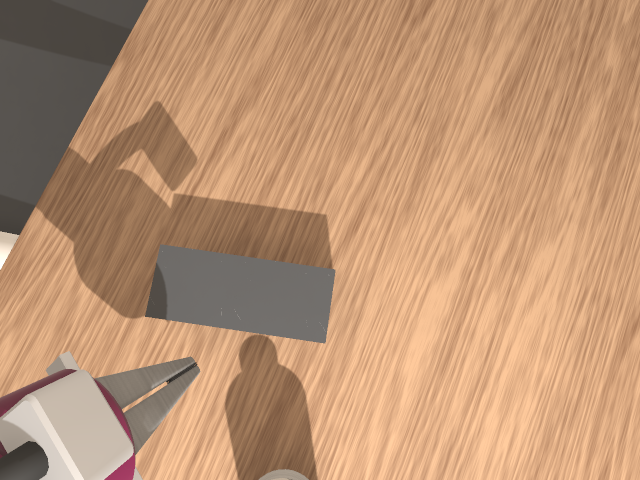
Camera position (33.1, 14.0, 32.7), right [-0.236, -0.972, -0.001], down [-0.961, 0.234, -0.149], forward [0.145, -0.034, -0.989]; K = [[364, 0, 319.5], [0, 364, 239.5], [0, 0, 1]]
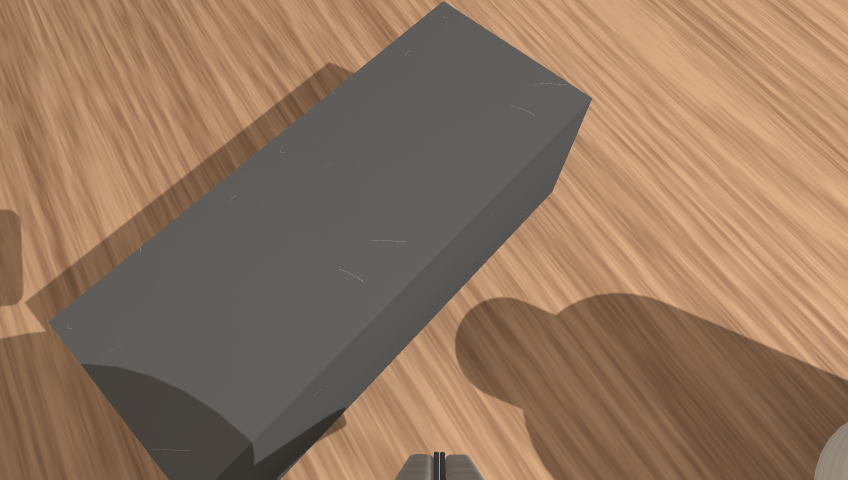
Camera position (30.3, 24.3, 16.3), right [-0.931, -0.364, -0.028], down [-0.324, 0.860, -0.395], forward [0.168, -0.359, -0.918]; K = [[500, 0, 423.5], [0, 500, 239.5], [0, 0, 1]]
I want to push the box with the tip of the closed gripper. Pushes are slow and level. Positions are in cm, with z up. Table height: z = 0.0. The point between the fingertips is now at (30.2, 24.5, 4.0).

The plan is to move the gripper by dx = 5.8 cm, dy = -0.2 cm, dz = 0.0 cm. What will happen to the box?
It slides, and turns clockwise by about 20° (seen from above).
